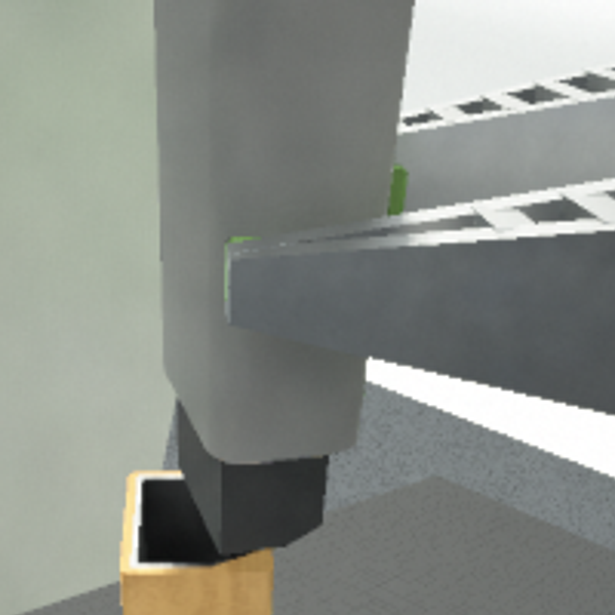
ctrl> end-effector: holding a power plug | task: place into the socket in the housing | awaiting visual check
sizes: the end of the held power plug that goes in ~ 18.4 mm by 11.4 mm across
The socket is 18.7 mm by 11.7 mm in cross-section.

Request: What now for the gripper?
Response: Tilt the power plug's tail end 3° to the far side, pivoting on its leading end. Turn it 13° clockwise, as seen from its tail end. Move the power plug 5.6 mm left and 2.2 mm to the near side. Then guide it straight in.
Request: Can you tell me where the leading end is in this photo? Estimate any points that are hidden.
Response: (250,502)
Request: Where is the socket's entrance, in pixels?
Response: (195,517)
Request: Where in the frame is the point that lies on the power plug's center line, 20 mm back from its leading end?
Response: (258,303)
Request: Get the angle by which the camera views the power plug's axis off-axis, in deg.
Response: 60
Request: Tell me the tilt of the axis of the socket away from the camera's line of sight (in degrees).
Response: 62
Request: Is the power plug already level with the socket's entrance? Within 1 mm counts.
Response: Yes
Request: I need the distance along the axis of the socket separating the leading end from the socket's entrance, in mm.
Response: 0.7
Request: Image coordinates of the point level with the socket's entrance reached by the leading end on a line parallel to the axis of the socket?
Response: (249,508)
